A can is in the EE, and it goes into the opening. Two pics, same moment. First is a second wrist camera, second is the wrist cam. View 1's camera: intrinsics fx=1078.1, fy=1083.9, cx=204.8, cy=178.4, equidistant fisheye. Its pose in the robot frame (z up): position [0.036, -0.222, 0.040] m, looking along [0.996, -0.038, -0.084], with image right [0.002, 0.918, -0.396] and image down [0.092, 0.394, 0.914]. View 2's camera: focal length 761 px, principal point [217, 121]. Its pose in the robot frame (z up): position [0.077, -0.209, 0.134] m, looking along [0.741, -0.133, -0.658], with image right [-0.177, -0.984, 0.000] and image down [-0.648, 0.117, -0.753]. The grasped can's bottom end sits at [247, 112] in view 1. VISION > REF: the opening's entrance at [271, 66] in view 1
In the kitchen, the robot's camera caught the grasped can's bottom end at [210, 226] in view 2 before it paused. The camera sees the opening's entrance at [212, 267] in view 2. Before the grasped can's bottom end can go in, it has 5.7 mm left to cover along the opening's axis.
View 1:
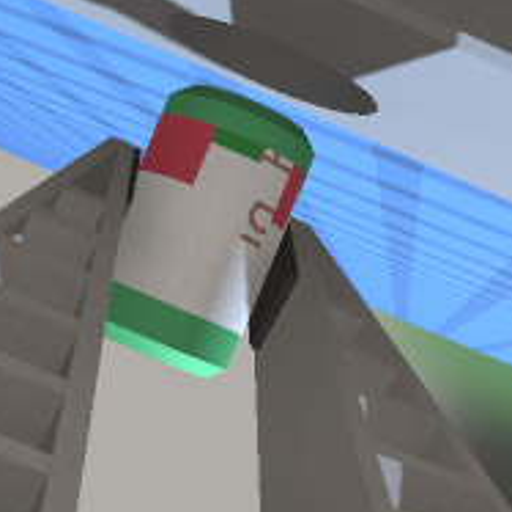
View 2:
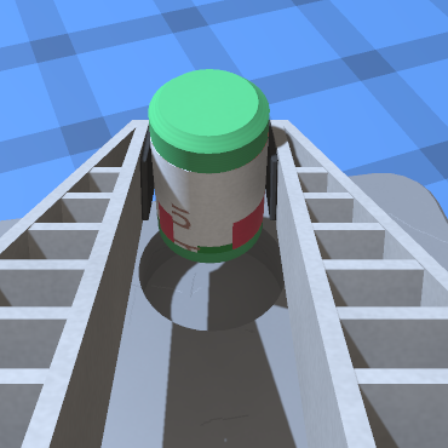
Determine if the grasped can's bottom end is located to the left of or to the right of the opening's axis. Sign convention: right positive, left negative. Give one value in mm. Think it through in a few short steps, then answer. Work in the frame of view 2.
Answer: Leading end at [210, 226], opening at [212, 267]
Gap along the axis ≈ 5.7 mm
Pushed straight in, it lands at [210, 244]
Its miss has a component of 1.5 px left
Scale that way ≈ 4.97 px/mm
Offset = 1.5 / 4.97 = 0.3 mm
Answer: -0.3

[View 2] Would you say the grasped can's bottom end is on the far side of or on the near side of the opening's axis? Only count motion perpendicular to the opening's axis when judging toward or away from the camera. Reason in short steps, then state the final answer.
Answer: View 2: leading end at [210, 226], opening at [212, 267]
View 1: leading end at [247, 112], opening at [271, 66]
Let g be the gap along the axis, d the offset away from view 2's camera, and s the offset to the right in view 2
s ≈ -0.3 mm
In view 2 it looks 8.0 mm out along the axis: 0.61 g + 0.79 d = 8.0
In view 1 it looks 6.8 mm out along the axis: 0.98 g + 0.2 d - 0.03 s = 6.8
Solving: g = 5.8 mm, d = 5.7 mm
Answer: far side
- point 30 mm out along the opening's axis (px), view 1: [177, 285]
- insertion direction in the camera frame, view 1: [0.40, -0.91, 0.08]
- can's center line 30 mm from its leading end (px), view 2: [209, 117]
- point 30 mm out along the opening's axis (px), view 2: [211, 158]
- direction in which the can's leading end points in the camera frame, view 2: [0.00, 0.72, 0.69]
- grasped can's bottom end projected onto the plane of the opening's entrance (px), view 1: [264, 72]

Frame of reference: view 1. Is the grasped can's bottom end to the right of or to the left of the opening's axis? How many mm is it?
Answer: left, 0.5 mm
